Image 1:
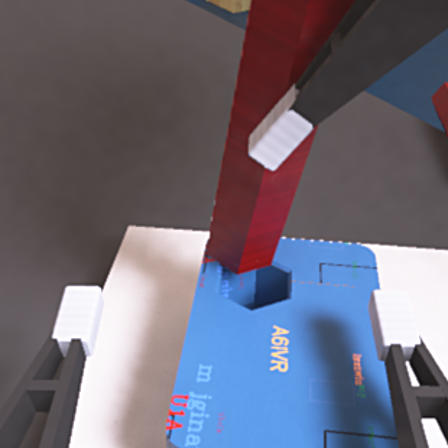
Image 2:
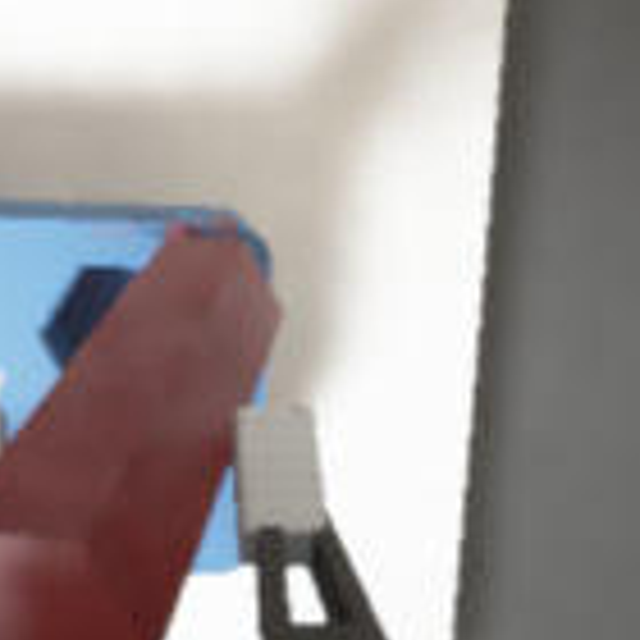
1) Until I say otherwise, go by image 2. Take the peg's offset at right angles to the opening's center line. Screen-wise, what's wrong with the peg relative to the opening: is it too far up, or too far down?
It's too far up on the screen.

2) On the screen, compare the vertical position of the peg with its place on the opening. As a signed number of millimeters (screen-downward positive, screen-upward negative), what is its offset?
-4.9 mm

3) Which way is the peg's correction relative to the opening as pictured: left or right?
Left

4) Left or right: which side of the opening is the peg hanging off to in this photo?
right

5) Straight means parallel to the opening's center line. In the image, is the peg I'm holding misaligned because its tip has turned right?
Yes

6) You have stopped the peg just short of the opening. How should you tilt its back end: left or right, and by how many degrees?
Right, 13°

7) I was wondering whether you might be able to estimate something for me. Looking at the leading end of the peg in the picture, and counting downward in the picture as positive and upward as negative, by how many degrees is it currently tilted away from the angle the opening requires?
-8°

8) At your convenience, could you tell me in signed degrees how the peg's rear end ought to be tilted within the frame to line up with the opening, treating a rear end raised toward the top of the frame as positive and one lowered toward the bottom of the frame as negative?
+8°
